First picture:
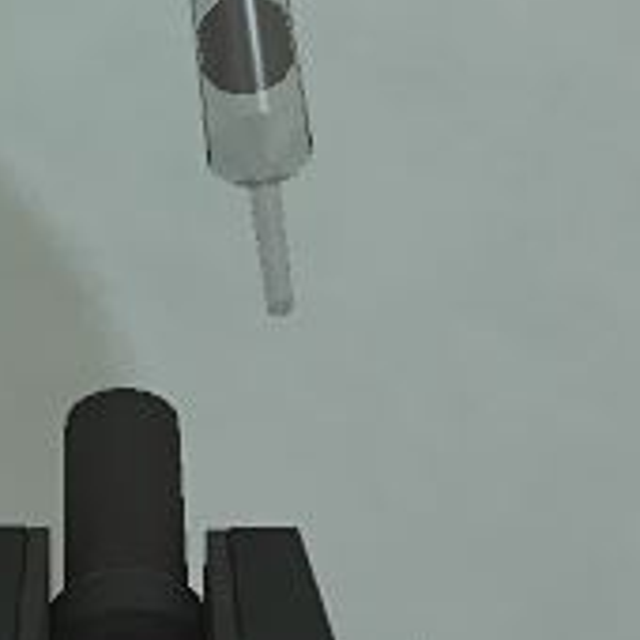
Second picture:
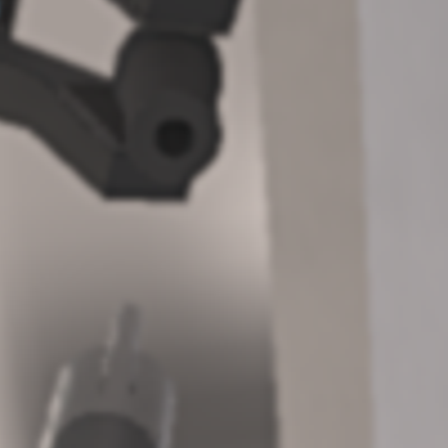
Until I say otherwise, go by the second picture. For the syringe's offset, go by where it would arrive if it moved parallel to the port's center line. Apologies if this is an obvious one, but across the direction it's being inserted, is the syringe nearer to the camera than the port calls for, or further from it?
further
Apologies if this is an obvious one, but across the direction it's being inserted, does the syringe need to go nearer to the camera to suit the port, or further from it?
nearer
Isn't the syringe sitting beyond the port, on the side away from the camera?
Yes
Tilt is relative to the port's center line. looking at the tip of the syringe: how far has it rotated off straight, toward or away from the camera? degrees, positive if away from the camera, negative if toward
+3°
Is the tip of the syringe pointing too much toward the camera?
No
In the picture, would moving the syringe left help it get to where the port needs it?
No
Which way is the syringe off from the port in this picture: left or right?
left
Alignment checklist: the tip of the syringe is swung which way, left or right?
right
